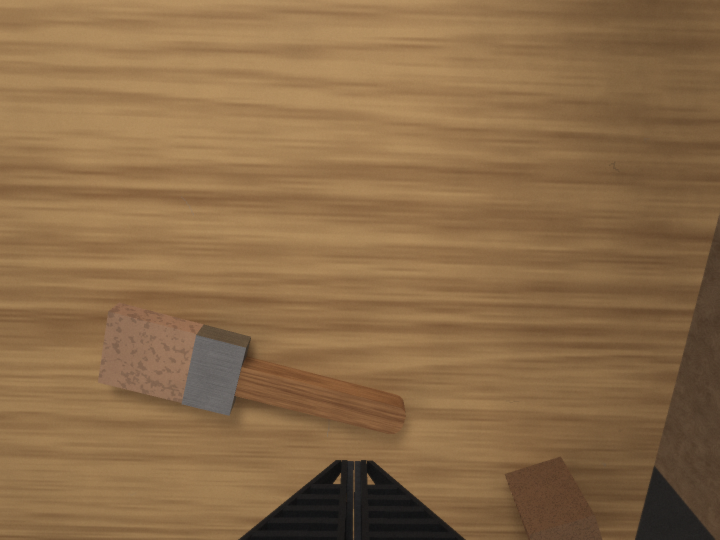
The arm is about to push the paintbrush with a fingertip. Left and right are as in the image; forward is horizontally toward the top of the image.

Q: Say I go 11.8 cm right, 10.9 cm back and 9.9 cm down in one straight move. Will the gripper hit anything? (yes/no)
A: yes
